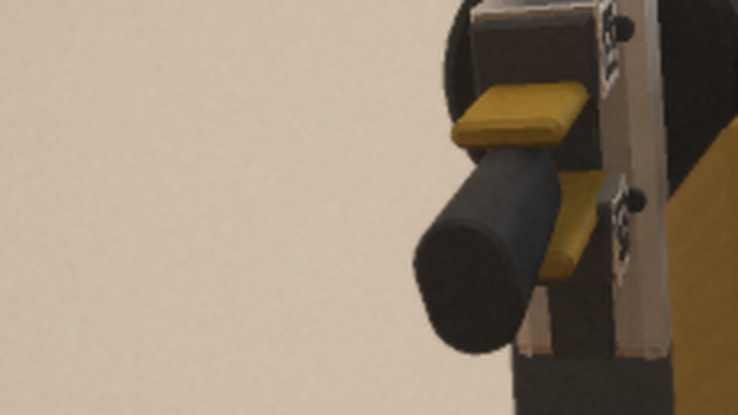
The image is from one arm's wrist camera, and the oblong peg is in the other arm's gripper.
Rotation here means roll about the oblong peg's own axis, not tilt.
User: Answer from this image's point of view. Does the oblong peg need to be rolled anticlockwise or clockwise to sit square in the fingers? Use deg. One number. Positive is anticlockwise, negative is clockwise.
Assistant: -12.8
